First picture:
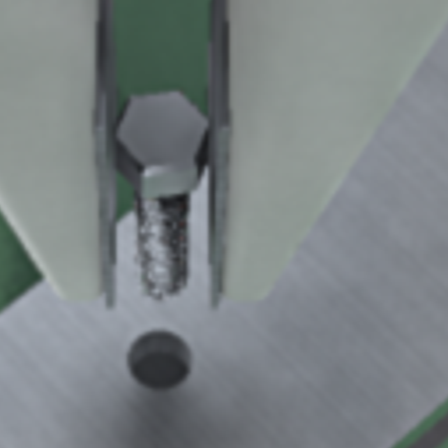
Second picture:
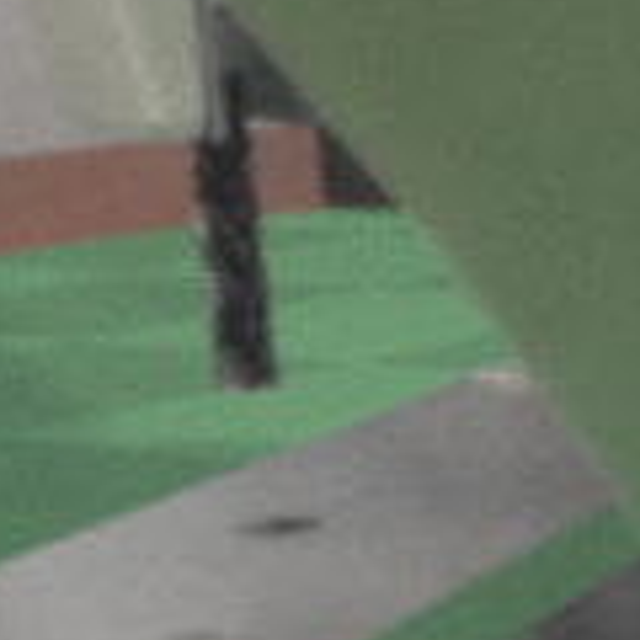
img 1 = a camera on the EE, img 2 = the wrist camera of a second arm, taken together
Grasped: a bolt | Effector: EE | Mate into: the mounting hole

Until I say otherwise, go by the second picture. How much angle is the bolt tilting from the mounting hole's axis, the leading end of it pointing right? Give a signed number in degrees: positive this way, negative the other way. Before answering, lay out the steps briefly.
Leading end at (248, 389)
10 mm back along its center line: (228, 217)
If it were straight, that would be at (228, 217)
The difference has a component of 0.0 px left
At about 17.91 px/mm, that's 0.0 / 17.91 = 0.0 mm
Its back end leans asin(0.0 / 10) = 0° that way
Answer: 0

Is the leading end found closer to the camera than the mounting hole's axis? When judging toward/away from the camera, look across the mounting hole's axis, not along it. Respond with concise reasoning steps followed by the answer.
The second picture: leading end at (248, 389), mounting hole at (280, 526)
The first picture: leading end at (162, 279), mounting hole at (159, 359)
Let g be the gap along the axis, d the offset away from the second picture's camera, and s the offset to the right in the second picture
s ≈ -0.9 mm
In the second picture it looks 8.1 mm out along the axis: 0.98 g + 0.19 d = 8.1
In the first picture it looks 6.2 mm out along the axis: 0.41 g + 0.86 d - 0.31 s = 6.2
Solving: g = 7.6 mm, d = 3.2 mm
Answer: no

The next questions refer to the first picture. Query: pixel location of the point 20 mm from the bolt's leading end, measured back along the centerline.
(162, 144)

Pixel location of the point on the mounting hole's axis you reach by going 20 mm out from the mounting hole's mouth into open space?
(159, 241)

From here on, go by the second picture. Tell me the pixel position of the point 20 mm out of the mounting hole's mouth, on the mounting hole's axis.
(241, 180)

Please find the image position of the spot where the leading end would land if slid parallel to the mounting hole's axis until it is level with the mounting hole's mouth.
(263, 517)

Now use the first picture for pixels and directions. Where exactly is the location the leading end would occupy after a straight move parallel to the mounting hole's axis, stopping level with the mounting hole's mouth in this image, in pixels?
(162, 322)
